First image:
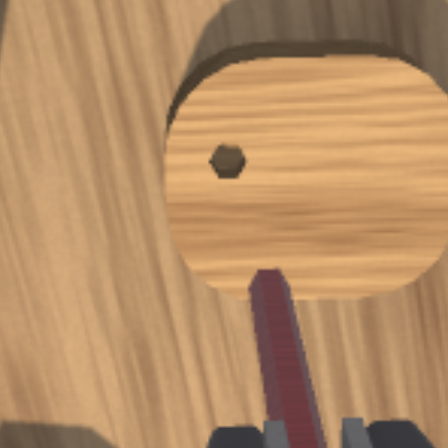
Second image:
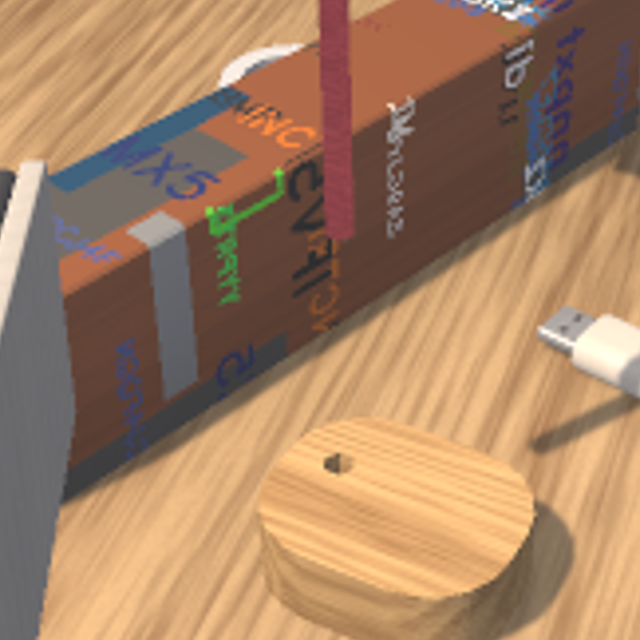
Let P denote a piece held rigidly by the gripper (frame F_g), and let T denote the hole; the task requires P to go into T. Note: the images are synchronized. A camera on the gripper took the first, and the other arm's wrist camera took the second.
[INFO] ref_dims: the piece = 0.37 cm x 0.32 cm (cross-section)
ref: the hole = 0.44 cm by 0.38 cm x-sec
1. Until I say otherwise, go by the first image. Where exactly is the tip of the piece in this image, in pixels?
(268, 285)
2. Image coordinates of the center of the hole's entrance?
(228, 161)
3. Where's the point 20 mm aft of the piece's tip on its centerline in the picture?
(284, 365)
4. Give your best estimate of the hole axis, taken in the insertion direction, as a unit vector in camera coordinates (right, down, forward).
[-0.05, -0.48, 0.87]
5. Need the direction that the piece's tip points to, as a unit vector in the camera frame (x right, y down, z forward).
[-0.04, -0.48, 0.88]
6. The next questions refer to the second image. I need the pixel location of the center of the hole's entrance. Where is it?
(339, 463)
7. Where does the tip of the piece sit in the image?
(339, 233)
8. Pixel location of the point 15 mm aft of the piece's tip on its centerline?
(336, 120)
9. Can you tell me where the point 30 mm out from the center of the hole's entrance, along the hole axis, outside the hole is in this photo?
(335, 278)
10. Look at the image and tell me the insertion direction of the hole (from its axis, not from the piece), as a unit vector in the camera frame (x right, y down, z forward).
[0.01, 0.79, 0.61]
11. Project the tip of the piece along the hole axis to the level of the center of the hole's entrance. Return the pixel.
(344, 479)
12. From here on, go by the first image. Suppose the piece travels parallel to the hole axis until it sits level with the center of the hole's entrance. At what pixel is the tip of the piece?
(246, 179)
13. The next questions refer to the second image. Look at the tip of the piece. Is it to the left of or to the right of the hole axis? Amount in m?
0.0007 m right
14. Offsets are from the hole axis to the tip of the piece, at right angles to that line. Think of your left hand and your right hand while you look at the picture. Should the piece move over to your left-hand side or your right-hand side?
It should move over to the left-hand side.
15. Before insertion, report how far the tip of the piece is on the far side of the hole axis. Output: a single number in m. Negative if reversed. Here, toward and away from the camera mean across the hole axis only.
-0.0029
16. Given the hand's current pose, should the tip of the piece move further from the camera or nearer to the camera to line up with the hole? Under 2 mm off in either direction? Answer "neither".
further
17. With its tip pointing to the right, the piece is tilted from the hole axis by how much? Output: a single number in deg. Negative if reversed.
0
